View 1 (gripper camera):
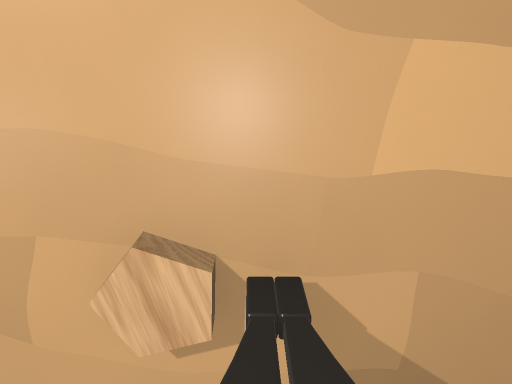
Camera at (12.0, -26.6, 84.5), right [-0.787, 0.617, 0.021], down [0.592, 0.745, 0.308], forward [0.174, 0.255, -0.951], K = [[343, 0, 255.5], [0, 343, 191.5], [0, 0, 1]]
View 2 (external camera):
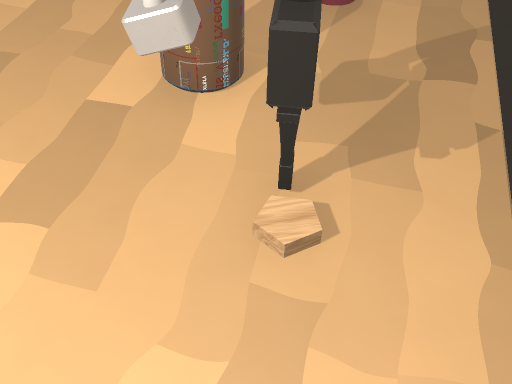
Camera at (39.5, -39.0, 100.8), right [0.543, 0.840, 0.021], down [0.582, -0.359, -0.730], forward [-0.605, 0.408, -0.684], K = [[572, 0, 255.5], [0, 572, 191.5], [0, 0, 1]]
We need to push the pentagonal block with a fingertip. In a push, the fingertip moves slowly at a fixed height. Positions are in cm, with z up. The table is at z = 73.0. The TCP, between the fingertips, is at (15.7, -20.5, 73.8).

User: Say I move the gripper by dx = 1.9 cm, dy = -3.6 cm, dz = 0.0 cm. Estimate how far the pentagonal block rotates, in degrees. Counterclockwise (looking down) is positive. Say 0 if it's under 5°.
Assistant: 47

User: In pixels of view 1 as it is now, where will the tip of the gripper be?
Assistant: (165, 247)

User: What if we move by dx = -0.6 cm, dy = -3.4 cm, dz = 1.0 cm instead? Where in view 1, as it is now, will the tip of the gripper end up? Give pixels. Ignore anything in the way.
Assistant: (223, 220)
